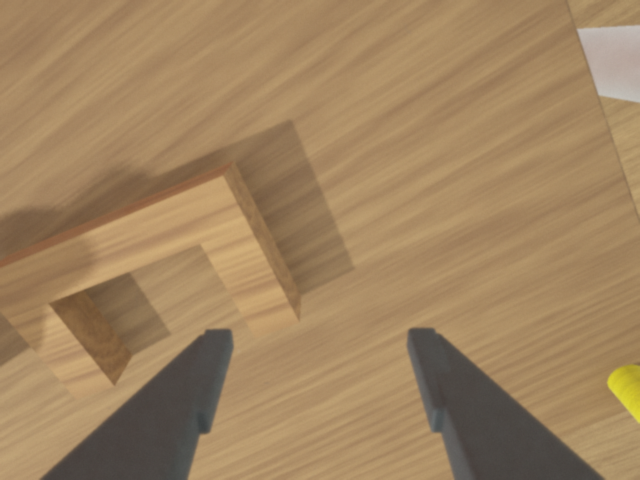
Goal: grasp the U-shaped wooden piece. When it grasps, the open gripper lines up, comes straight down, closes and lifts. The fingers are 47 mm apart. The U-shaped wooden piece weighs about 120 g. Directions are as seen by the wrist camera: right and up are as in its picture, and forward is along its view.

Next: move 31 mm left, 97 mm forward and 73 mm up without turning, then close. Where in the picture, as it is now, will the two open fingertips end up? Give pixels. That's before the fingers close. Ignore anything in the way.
(210, 147) and (304, 147)

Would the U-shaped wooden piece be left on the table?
Yes

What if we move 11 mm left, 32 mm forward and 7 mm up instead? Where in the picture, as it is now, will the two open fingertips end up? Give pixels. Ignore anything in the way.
(219, 298) and (354, 297)

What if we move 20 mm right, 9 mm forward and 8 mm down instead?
(309, 359) and (470, 358)

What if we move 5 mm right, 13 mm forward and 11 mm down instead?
(258, 364) and (413, 363)
